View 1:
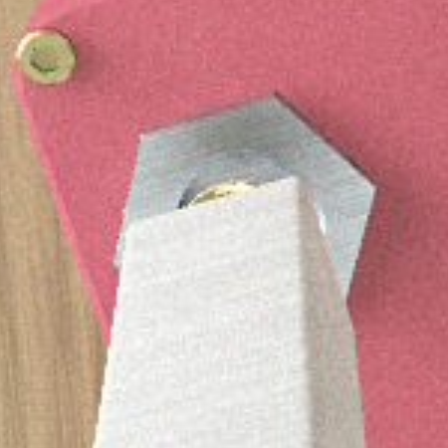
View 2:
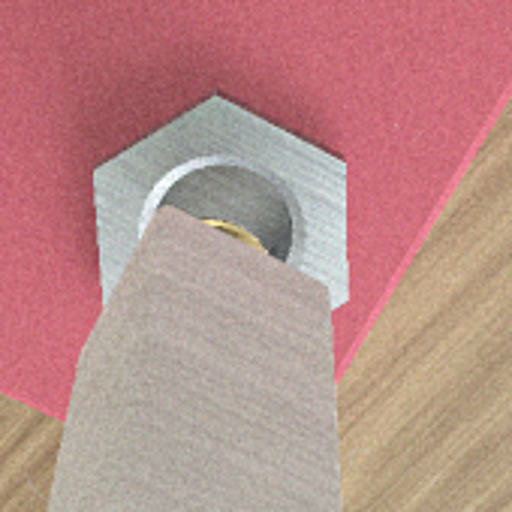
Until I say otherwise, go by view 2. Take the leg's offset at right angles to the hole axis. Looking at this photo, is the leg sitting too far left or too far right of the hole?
It's sitting too far left.
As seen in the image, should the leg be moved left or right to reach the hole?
Right
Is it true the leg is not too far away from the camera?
No
